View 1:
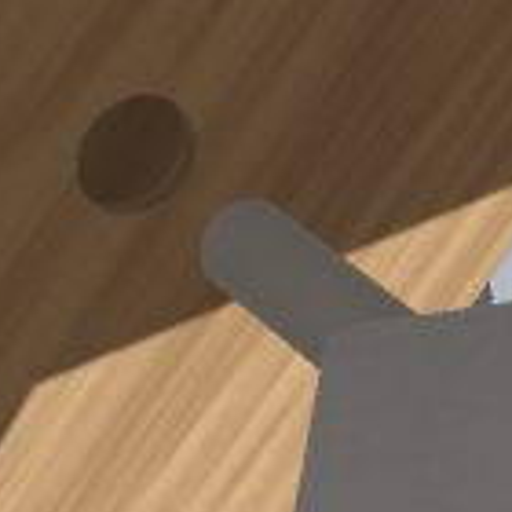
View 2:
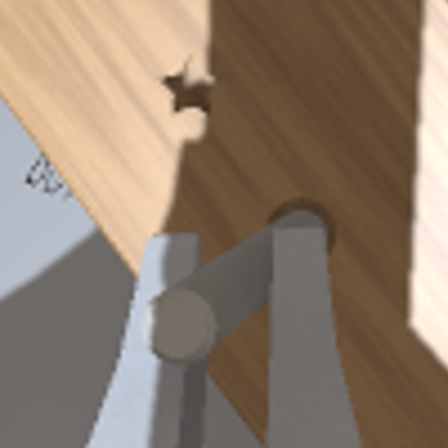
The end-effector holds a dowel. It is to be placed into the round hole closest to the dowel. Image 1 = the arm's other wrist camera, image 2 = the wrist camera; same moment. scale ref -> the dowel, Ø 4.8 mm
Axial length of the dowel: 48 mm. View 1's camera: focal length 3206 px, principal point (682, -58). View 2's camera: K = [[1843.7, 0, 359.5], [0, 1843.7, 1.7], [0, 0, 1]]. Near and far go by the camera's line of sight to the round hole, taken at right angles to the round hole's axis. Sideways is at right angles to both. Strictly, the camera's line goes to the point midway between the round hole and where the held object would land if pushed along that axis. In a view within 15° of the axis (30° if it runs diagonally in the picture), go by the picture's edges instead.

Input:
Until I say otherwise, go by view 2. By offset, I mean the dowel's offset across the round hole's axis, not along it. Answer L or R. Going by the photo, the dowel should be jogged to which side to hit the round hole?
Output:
L
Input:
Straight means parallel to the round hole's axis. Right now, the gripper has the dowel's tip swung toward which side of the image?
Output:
Right
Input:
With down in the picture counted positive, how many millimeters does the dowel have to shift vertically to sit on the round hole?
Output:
1 mm
